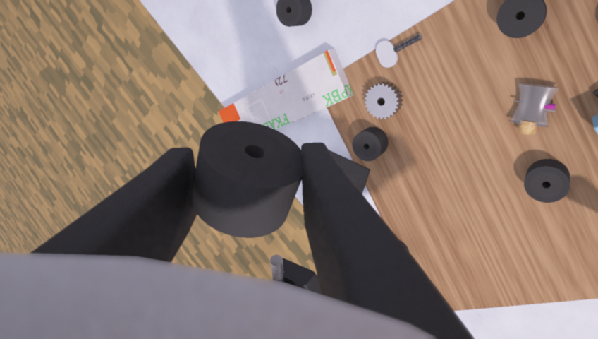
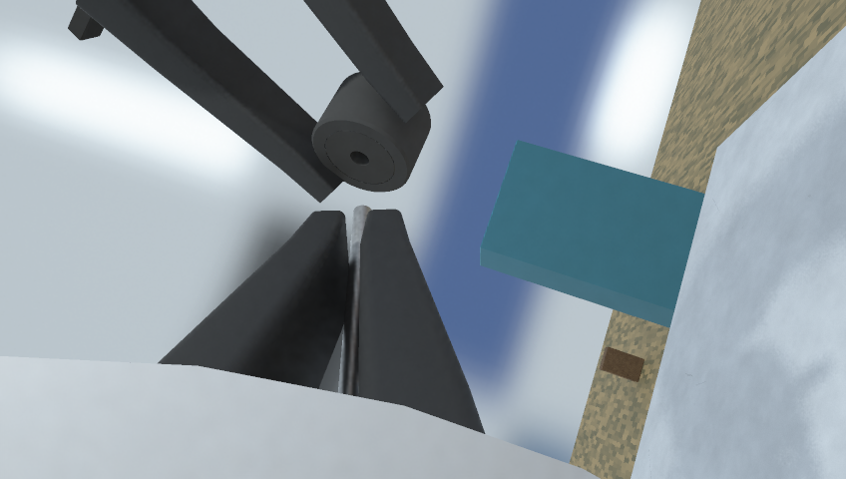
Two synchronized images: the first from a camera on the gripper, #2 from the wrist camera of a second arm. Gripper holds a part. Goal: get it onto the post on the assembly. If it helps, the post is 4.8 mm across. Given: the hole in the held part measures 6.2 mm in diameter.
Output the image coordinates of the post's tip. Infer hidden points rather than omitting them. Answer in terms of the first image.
[276, 260]
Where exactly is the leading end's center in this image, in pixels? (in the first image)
[240, 201]
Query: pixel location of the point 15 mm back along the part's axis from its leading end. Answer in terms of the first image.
[250, 167]
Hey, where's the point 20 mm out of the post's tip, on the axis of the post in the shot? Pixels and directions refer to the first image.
[273, 231]
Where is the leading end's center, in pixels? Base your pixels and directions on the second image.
[359, 158]
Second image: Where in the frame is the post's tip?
[363, 211]
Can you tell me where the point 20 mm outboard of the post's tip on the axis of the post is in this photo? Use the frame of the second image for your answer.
[366, 159]
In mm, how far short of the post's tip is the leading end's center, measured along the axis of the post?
32 mm
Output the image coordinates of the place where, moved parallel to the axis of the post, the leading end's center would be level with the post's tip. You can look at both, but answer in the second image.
[353, 238]
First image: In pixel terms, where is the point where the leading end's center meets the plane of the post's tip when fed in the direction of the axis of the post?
[251, 251]
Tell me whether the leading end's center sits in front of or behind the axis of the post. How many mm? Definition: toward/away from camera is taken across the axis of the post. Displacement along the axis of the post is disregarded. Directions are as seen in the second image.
11 mm behind
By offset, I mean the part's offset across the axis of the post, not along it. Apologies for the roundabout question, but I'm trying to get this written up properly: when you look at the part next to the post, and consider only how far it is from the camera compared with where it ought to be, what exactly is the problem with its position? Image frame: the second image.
It's too far from the camera
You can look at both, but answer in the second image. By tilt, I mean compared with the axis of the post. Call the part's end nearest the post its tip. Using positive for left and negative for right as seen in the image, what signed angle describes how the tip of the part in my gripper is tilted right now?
18°
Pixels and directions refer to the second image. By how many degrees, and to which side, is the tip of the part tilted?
18° to the left
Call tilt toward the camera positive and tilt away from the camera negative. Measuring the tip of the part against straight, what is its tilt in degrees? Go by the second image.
-10°
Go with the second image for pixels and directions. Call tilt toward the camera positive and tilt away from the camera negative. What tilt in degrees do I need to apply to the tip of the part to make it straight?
+10°
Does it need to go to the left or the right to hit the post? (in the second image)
right
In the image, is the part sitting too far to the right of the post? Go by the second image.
No
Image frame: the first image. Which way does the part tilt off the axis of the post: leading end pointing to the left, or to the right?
Left
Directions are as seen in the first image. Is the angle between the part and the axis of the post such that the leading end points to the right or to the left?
Left
